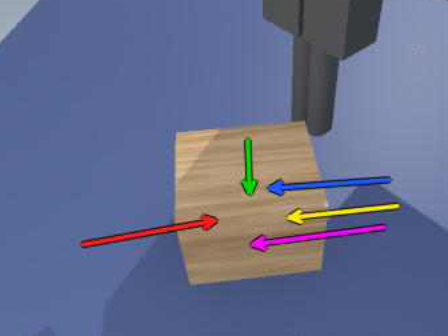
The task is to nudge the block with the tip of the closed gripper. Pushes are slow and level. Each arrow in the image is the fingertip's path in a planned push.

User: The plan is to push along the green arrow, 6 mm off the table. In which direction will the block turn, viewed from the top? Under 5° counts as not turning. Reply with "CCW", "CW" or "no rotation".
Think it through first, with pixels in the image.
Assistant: The push goes from (247, 140) to (249, 192).
In the image, it goes mostly down.
The center of mass is at (248, 201). Projected to the push's height, it's at (249, 220).
The push's line passes through the center of mass.
Pushing down, through the center of mass, slides it with almost no turn.
Answer: no rotation
